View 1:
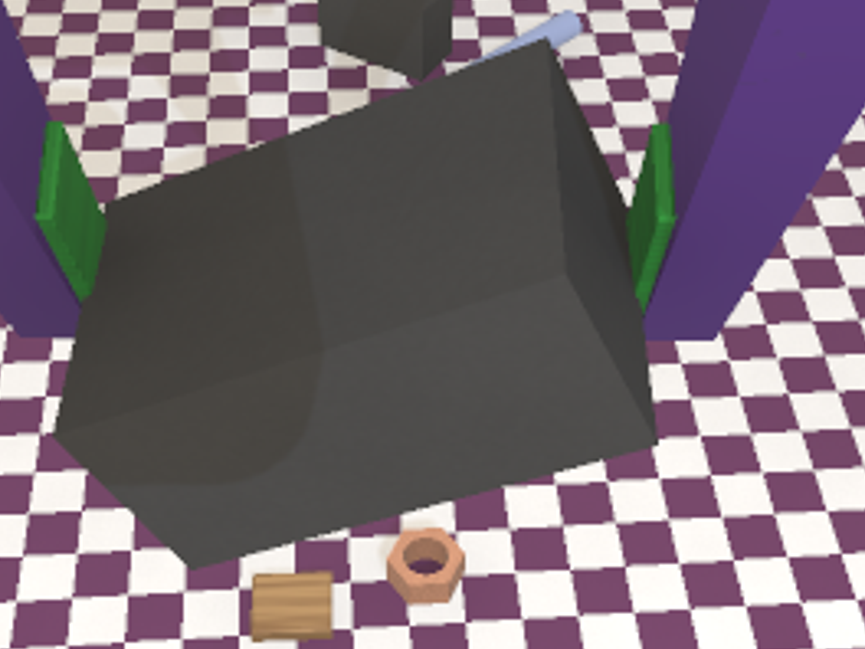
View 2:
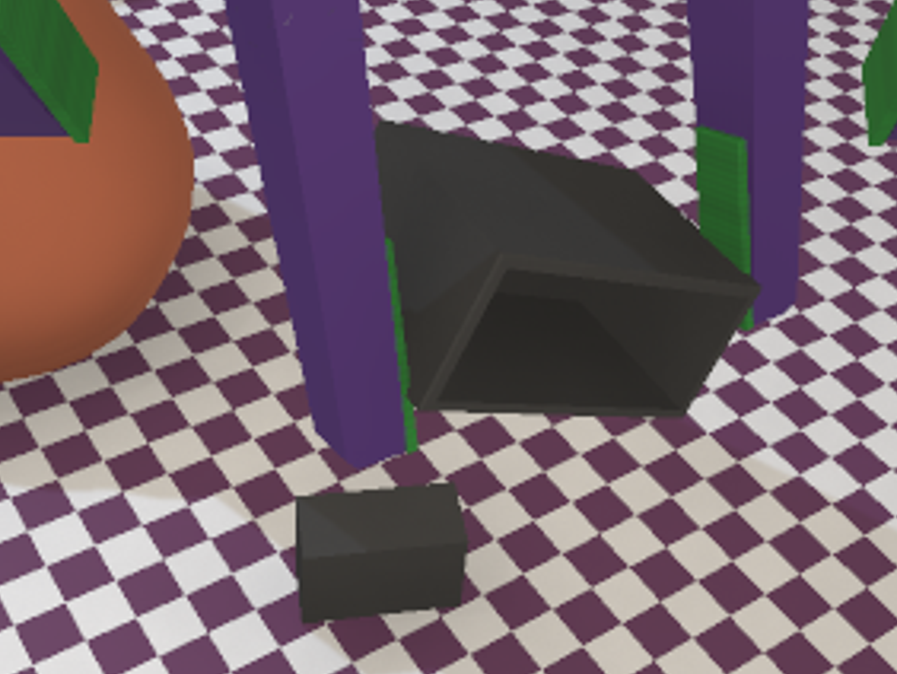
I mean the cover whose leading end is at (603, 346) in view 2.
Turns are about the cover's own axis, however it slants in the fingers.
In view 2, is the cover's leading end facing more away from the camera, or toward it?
Toward

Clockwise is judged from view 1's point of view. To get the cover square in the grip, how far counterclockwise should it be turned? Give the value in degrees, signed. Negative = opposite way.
-24.9
